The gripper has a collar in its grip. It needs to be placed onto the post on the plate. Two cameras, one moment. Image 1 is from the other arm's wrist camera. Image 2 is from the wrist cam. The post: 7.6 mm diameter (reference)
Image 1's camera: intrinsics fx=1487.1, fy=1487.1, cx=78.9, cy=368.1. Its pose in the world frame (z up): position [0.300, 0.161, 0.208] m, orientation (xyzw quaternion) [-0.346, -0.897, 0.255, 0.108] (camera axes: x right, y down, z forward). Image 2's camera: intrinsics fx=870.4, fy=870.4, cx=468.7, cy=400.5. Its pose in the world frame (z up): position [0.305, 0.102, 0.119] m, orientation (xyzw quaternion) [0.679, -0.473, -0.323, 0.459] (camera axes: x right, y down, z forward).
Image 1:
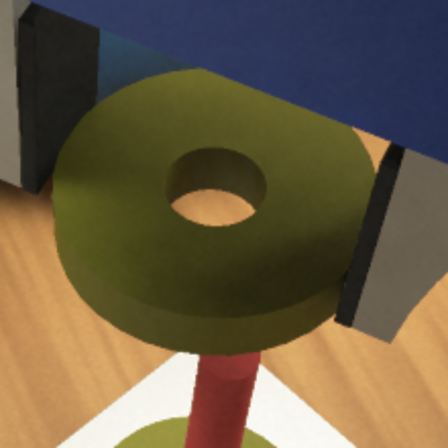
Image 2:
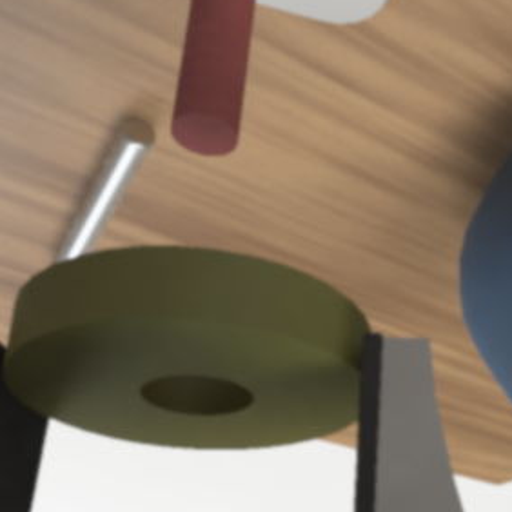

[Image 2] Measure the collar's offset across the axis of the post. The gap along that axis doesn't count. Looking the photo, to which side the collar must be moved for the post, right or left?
Left
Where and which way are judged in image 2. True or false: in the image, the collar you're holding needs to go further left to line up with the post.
True
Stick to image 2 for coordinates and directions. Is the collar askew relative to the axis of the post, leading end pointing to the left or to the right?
left
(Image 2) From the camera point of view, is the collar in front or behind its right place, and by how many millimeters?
In front, 4 mm
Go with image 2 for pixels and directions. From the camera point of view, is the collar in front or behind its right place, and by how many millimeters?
In front, 4 mm
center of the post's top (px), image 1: (230, 354)
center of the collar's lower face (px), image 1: (211, 227)
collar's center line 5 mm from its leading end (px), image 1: (214, 197)
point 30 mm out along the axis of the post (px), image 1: (259, 201)
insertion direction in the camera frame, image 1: [-0.02, 0.53, 0.85]
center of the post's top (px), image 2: (204, 135)
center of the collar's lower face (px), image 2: (202, 332)
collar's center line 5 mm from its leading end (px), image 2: (199, 378)
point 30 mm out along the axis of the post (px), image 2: (170, 375)
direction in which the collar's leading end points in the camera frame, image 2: [-0.04, -0.93, 0.36]
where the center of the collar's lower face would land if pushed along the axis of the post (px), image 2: (230, 117)
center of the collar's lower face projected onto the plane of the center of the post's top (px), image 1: (191, 361)
